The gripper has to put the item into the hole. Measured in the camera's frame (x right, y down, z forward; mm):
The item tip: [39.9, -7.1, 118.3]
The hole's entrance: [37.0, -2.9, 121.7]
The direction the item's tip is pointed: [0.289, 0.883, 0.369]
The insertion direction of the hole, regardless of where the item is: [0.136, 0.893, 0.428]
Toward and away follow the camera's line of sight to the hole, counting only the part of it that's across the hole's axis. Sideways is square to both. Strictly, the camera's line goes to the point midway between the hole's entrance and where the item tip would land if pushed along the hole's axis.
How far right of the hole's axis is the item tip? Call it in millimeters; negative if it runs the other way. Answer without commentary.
+3.8
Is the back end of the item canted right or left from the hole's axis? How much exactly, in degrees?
Left, 9 degrees
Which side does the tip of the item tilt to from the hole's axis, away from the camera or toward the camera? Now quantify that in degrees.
0 degrees
